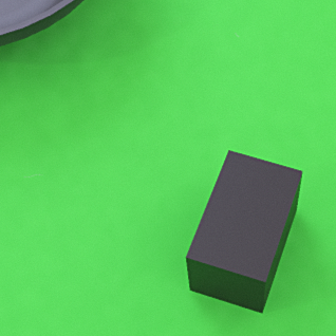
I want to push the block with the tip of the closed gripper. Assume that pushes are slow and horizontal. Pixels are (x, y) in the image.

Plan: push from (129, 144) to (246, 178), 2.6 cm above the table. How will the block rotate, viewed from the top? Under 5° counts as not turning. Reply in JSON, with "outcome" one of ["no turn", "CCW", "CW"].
{"outcome": "CW"}

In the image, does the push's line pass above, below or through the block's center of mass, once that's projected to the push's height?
Above it

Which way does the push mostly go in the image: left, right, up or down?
right
